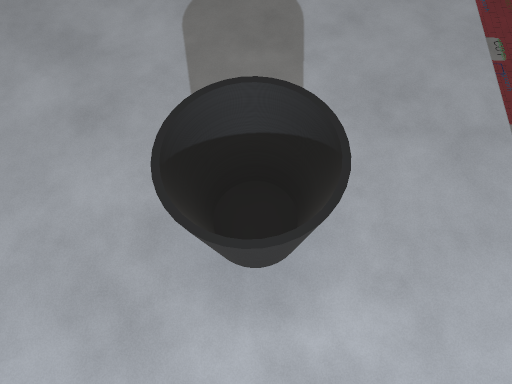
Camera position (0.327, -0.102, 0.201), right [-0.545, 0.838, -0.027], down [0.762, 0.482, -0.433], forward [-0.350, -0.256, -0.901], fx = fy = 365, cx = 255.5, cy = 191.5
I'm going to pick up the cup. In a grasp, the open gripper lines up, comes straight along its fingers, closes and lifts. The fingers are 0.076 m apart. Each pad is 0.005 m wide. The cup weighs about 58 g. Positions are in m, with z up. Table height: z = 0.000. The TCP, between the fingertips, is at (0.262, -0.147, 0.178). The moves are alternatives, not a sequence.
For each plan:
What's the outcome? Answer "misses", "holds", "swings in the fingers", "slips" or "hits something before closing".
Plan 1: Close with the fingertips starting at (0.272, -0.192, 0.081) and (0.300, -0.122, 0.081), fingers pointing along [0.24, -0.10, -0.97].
misses
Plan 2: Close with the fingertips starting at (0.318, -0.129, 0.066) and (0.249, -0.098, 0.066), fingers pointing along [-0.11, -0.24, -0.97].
slips
